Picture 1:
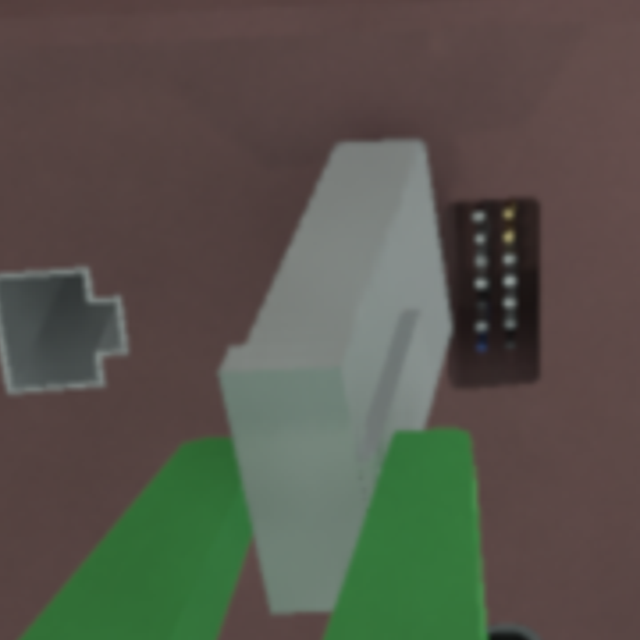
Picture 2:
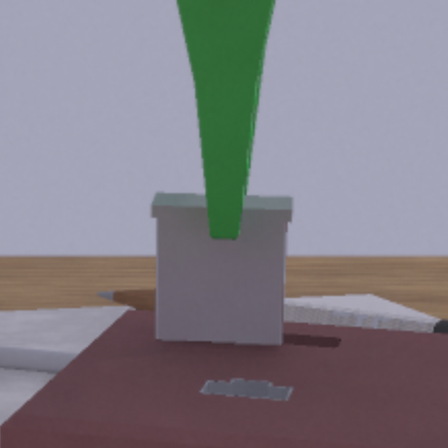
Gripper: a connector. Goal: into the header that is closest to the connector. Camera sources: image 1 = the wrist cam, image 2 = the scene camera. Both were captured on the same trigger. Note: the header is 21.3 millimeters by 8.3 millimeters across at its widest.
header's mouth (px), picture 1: [494, 295]
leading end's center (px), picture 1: [395, 238]
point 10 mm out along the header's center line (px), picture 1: [486, 395]
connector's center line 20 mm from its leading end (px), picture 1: [317, 459]
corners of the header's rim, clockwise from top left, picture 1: [443, 202], [540, 196], [541, 382], [449, 391]
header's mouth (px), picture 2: [276, 337]
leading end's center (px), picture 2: [219, 335]
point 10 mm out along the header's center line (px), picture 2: [279, 279]
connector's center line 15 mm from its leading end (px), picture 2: [221, 247]
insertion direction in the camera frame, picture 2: [-0.04, 0.97, 0.25]
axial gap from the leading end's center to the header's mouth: 0.0014 m
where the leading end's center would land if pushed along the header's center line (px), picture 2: [219, 343]
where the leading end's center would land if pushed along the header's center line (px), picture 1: [397, 226]
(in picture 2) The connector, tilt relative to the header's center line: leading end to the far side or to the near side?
far side
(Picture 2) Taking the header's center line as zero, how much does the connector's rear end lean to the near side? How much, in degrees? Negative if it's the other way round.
8
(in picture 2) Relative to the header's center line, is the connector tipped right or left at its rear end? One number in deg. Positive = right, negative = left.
-1
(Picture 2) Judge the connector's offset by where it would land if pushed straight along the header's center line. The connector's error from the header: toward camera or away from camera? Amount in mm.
Toward camera, 7.0 mm.
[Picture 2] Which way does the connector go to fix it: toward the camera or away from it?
Away from the camera, 7.0 mm.
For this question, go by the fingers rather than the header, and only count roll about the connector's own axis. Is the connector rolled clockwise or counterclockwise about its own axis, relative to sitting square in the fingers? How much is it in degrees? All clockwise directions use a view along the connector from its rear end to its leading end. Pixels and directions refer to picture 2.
counterclockwise, 1 degree
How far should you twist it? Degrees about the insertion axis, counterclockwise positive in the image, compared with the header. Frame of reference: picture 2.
-5
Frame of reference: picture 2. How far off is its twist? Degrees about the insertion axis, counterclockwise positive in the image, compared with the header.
+5
